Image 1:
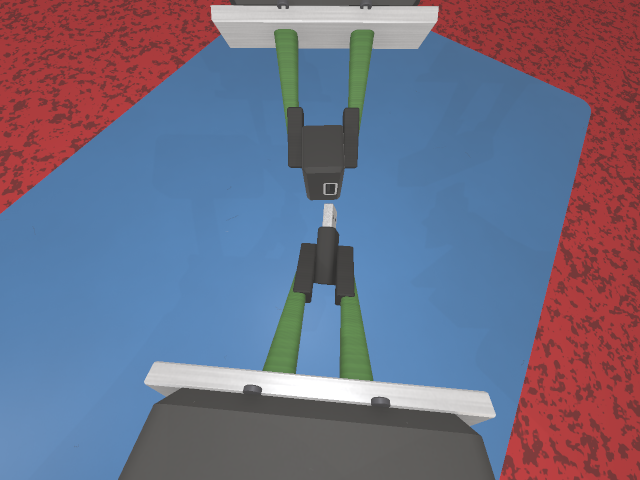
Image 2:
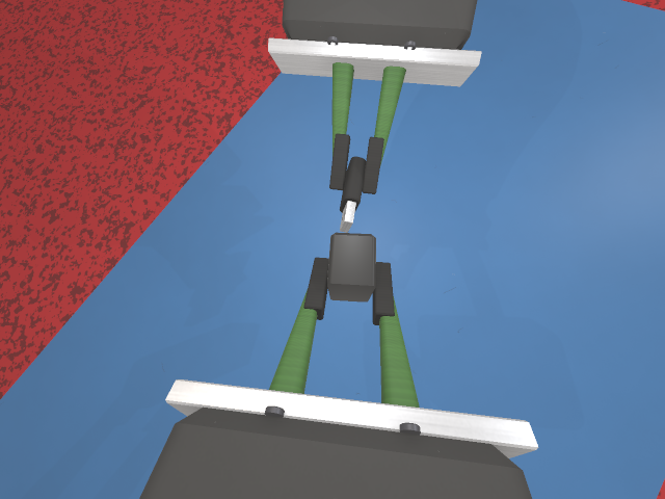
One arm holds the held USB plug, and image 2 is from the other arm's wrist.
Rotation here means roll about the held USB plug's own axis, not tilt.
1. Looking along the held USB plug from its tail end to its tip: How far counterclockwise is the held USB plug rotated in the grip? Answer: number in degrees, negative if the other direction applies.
12.0

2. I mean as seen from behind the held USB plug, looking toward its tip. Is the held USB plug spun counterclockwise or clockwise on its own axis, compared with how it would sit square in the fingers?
counterclockwise
